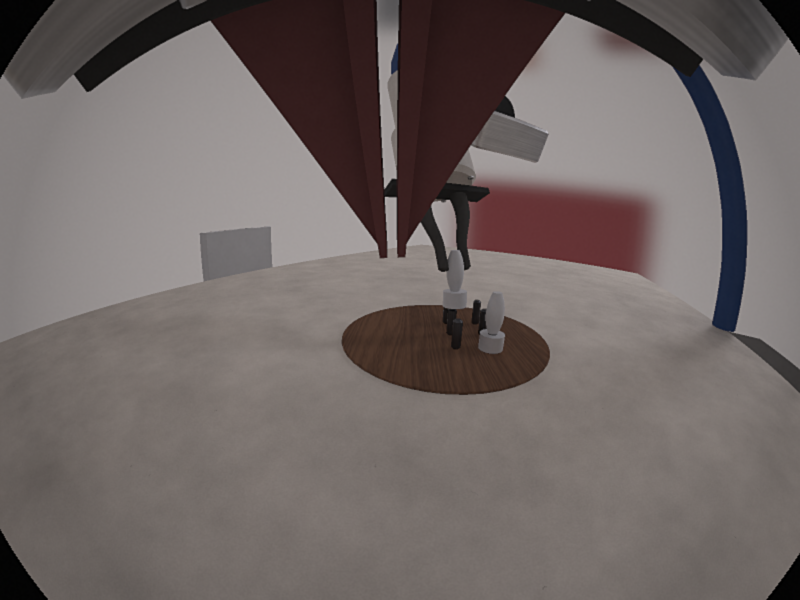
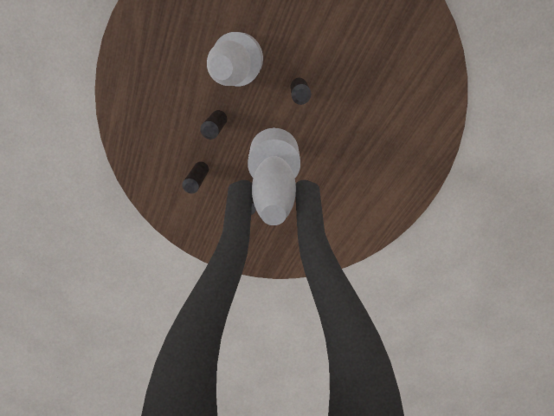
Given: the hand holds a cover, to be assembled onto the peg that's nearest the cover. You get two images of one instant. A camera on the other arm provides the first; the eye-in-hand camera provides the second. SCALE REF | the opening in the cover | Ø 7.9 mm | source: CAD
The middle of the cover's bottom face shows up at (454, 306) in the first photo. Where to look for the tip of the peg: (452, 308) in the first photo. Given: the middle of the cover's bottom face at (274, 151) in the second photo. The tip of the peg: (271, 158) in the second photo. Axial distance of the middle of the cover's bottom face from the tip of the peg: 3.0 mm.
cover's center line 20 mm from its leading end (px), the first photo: (455, 281)
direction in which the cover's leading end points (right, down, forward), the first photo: [0.02, 0.97, 0.24]
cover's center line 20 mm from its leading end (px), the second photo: (274, 174)
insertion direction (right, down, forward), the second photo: [0.03, -0.48, 0.88]
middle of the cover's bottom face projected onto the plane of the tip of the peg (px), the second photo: (274, 148)
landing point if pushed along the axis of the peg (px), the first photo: (454, 309)
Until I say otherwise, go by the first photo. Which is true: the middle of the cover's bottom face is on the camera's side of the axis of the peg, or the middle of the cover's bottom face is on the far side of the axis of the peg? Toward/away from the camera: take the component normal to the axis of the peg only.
camera's side
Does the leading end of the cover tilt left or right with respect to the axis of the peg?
right
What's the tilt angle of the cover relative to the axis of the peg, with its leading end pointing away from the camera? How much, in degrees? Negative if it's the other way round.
-2.1
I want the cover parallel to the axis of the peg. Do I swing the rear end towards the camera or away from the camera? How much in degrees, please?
2.1° towards
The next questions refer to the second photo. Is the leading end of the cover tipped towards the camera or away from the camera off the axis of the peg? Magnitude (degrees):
3.4° towards
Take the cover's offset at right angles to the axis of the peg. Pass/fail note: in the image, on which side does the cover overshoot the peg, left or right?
Right
